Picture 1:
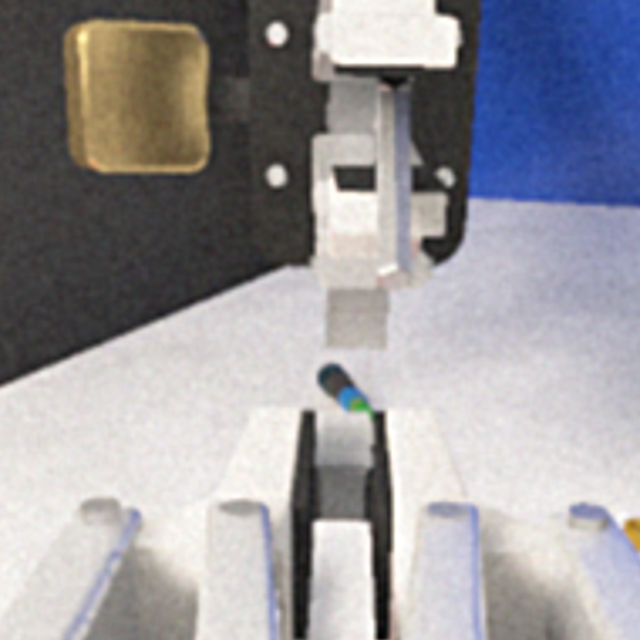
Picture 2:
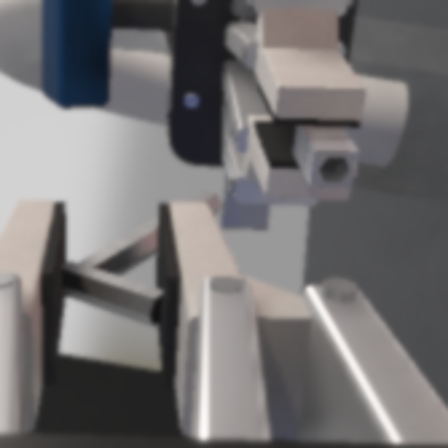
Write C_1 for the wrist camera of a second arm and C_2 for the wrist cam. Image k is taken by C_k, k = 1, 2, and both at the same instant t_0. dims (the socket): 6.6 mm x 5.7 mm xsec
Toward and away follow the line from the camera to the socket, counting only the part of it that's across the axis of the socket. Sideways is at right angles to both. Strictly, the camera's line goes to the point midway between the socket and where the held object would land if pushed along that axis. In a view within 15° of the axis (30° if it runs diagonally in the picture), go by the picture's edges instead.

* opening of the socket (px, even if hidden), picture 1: (343, 437)
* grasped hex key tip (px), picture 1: (394, 280)
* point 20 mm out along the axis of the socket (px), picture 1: (344, 398)
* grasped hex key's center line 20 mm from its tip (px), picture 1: (393, 193)
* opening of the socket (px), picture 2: (334, 169)
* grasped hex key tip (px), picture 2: (210, 202)
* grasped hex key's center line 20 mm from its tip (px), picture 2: (160, 233)
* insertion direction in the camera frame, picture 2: [0.07, -0.44, 0.89]
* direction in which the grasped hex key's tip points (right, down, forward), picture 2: [0.60, -0.36, 0.72]
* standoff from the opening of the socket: 2 mm
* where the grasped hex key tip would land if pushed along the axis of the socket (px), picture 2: (209, 199)
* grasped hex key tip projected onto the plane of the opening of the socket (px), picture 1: (395, 284)
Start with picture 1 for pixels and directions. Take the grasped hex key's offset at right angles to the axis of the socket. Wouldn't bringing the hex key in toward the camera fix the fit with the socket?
No
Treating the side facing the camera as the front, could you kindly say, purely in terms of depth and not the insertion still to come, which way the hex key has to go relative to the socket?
Toward the back
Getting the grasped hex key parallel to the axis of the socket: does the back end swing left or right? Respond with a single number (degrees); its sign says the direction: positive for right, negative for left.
-3
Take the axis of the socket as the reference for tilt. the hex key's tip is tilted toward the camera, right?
no
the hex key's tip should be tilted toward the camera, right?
yes
